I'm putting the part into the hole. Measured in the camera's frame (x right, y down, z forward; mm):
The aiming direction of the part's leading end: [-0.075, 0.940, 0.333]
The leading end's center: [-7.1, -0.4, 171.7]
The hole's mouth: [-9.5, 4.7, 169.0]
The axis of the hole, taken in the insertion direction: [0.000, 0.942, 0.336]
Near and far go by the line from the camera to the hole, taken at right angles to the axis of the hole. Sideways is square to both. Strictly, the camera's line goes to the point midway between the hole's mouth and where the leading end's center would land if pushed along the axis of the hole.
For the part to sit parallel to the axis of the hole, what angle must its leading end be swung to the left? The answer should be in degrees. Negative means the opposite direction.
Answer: -4
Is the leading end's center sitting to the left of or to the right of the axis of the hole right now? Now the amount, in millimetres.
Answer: 2.6 mm right
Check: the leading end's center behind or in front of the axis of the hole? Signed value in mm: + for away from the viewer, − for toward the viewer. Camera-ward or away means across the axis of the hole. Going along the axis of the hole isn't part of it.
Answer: +4.1
